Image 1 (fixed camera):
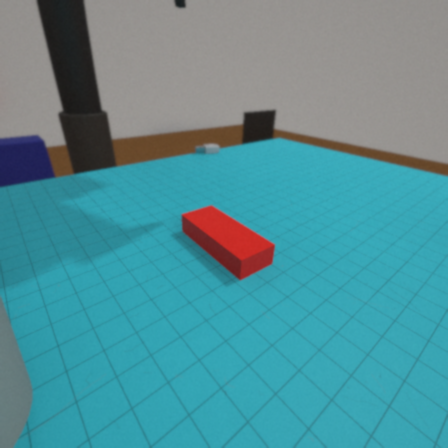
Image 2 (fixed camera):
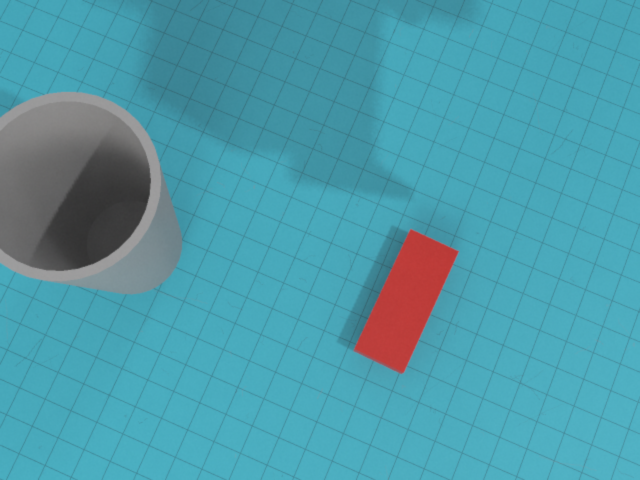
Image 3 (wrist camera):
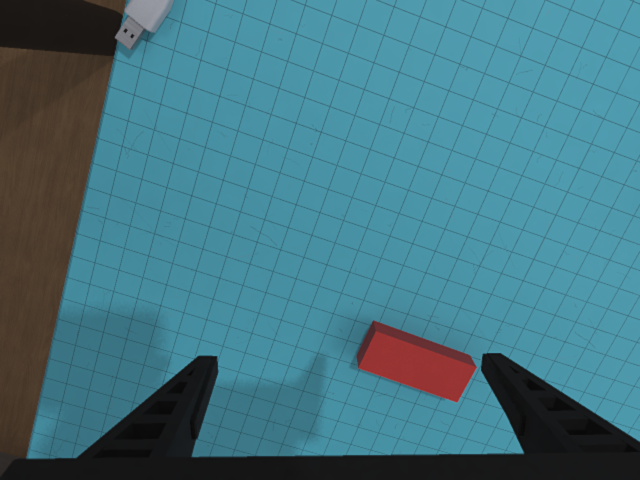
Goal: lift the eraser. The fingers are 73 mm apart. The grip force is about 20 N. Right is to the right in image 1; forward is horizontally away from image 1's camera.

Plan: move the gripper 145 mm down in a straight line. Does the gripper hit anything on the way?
Yes
